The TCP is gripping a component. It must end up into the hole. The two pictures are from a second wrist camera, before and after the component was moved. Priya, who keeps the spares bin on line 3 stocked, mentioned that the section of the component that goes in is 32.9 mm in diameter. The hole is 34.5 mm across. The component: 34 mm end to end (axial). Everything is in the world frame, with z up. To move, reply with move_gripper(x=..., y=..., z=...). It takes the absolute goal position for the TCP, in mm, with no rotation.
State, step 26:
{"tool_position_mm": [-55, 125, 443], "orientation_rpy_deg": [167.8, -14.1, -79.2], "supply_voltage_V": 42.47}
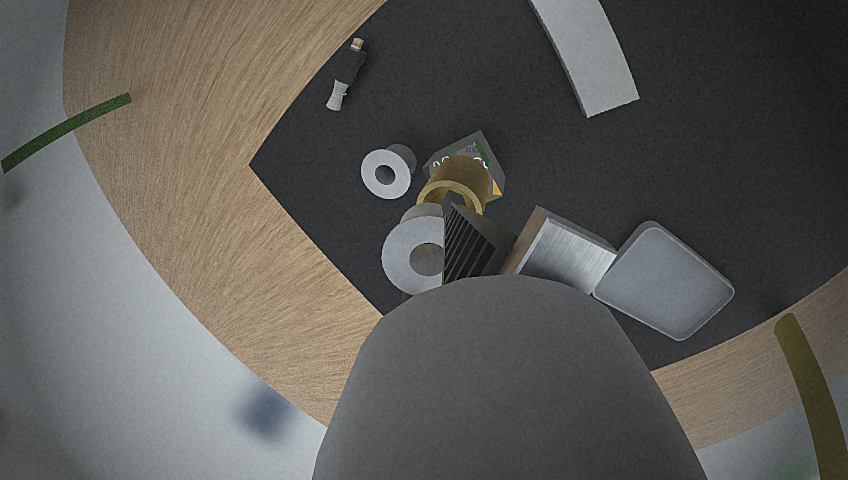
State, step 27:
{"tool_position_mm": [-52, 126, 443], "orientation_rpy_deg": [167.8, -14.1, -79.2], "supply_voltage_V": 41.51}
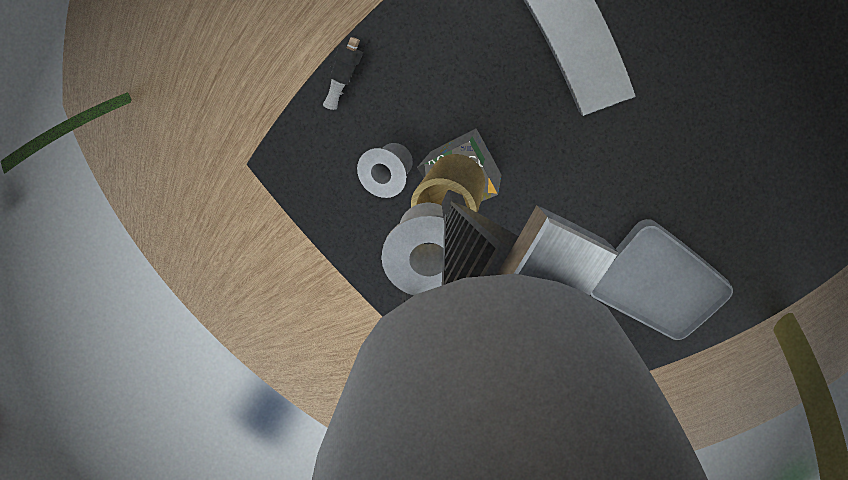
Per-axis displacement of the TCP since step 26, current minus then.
[3, 1, 0]
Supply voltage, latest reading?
41.51 V
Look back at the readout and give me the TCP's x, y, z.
[-52, 126, 443]
